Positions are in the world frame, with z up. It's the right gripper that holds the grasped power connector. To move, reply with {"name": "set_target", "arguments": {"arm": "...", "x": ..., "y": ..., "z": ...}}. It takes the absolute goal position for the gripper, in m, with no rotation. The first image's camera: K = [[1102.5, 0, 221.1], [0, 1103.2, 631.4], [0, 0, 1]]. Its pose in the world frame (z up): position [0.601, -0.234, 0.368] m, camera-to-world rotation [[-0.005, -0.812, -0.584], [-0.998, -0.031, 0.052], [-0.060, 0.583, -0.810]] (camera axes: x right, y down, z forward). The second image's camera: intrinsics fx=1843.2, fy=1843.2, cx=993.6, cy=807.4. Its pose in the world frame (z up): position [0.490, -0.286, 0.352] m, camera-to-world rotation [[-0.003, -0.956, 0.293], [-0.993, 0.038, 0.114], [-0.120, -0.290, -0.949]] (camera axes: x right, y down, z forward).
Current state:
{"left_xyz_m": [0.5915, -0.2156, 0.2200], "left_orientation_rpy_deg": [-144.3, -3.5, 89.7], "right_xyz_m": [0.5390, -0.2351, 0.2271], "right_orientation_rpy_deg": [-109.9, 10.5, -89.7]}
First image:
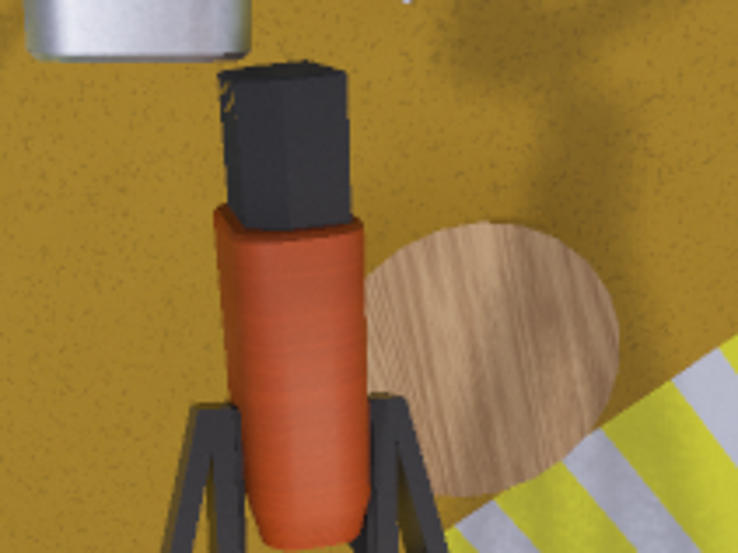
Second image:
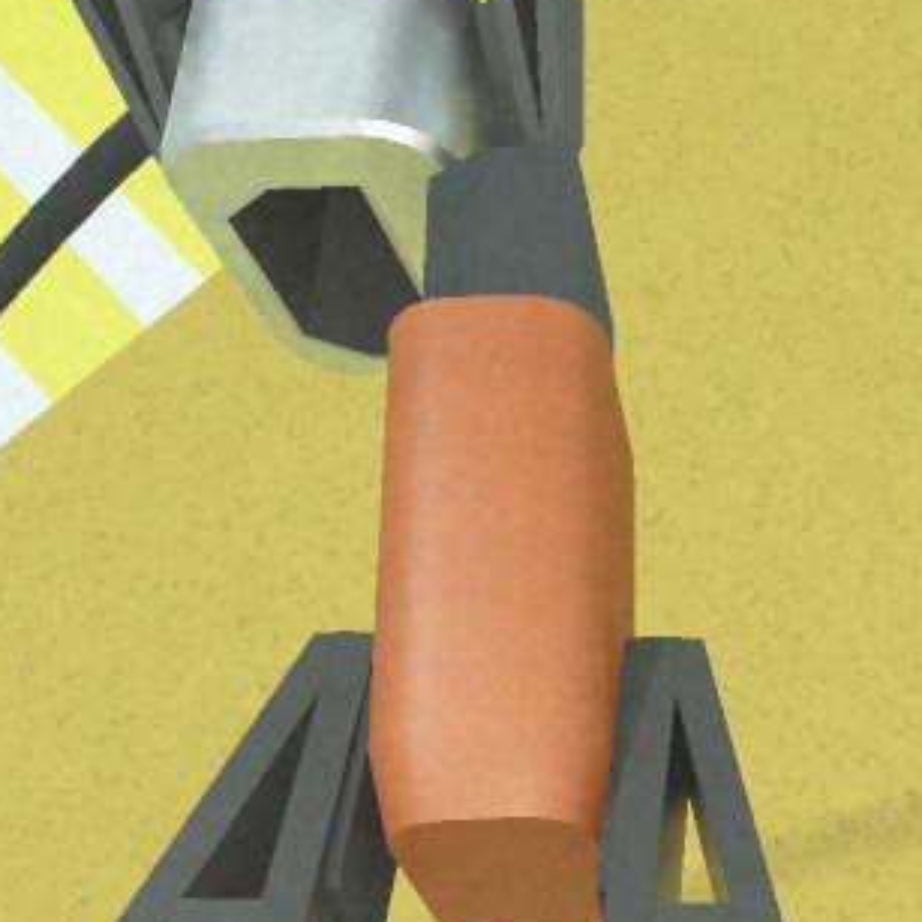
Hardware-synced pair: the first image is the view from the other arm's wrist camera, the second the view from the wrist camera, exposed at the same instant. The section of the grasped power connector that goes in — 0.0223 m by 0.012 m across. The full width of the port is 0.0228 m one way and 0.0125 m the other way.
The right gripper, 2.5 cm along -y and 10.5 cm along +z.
{"name": "set_target", "arguments": {"arm": "right", "x": 0.5390, "y": -0.2601, "z": 0.3321}}
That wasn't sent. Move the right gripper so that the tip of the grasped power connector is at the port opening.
{"name": "set_target", "arguments": {"arm": "right", "x": 0.5402, "y": -0.2166, "z": 0.2222}}
